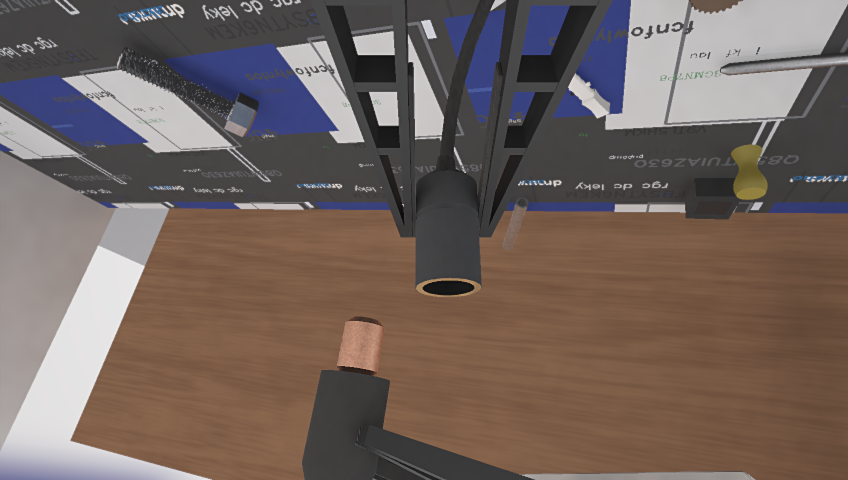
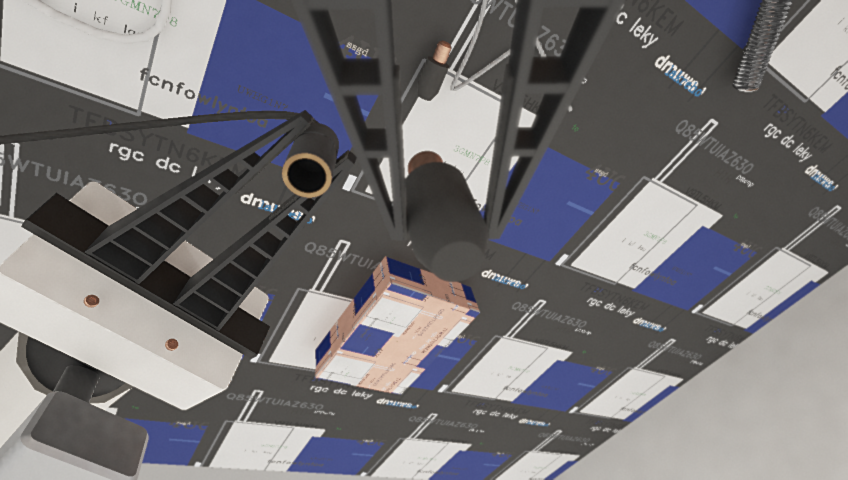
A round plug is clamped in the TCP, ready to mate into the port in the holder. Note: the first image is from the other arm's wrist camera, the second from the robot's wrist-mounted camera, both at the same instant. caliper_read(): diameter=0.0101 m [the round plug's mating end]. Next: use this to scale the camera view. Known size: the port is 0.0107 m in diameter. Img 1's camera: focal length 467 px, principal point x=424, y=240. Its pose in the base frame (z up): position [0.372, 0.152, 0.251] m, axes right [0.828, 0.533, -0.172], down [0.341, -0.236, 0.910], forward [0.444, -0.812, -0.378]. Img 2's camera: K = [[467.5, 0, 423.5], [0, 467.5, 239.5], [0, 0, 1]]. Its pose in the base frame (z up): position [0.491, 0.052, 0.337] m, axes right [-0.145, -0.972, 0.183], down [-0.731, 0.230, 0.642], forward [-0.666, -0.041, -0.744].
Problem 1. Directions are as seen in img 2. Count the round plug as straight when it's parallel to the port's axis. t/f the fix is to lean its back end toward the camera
true
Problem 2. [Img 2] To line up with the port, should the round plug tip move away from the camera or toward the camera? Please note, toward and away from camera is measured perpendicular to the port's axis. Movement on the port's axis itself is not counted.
Away
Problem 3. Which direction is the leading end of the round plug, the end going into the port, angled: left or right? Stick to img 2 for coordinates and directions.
left
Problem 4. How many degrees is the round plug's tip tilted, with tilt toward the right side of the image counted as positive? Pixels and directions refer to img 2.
-6°
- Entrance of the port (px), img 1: x=448, y=288
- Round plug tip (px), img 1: x=366, y=320
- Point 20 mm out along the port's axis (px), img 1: x=450, y=389
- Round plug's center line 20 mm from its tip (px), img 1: x=351, y=401
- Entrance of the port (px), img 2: x=306, y=176
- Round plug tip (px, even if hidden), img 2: x=424, y=164
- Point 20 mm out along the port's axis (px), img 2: x=295, y=212
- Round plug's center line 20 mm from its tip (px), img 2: x=438, y=204
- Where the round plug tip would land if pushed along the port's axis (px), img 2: x=424, y=163
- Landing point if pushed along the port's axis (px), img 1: x=366, y=317
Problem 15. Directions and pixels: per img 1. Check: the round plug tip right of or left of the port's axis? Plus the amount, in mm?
18.6 mm left
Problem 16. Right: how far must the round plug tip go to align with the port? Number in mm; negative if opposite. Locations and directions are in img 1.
18.6
